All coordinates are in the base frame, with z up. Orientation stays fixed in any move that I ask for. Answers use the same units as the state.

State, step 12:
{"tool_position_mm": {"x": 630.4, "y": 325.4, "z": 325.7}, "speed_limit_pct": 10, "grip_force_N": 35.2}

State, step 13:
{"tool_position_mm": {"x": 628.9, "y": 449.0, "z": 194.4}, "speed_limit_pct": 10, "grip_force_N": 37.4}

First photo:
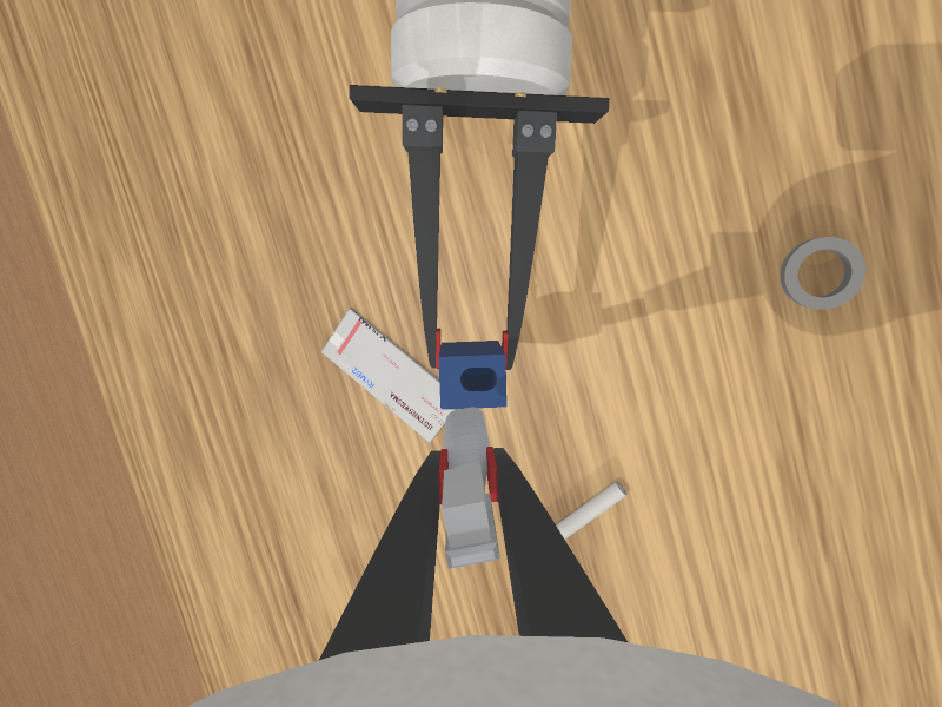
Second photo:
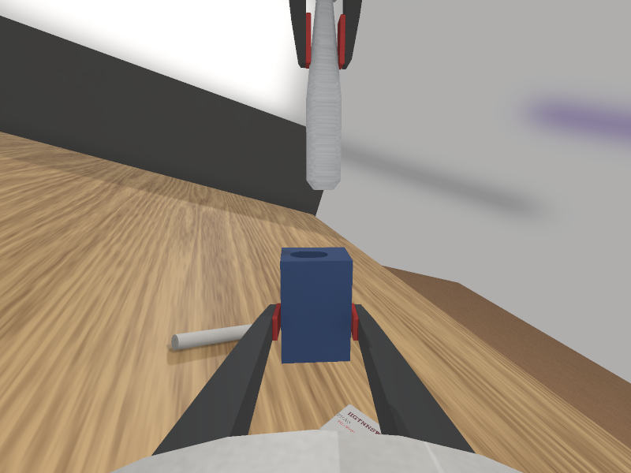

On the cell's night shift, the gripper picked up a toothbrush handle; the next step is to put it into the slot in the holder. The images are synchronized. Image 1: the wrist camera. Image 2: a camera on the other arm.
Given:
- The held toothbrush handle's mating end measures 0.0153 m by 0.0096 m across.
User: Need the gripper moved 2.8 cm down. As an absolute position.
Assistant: {"x": 628.9, "y": 449.0, "z": 166.4}
